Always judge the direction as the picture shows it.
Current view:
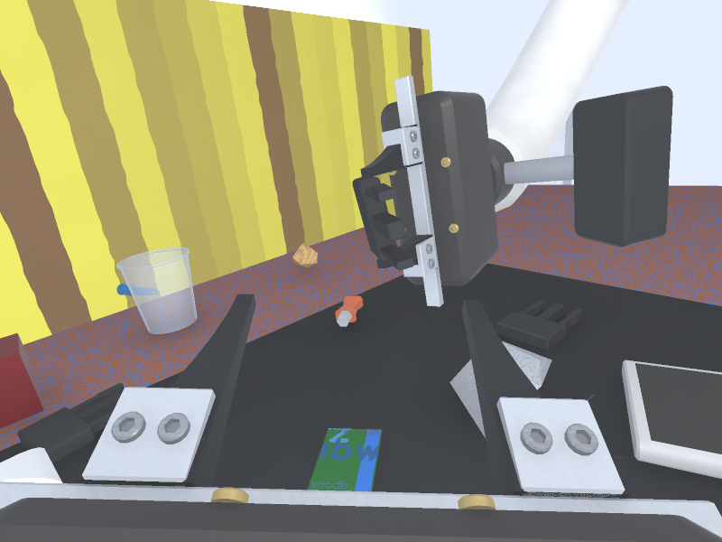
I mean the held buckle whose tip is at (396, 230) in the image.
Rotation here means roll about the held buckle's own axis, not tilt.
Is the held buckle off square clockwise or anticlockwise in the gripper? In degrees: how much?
anticlockwise, 5 deg

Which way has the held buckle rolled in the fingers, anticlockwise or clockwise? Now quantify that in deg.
anticlockwise, 5 deg
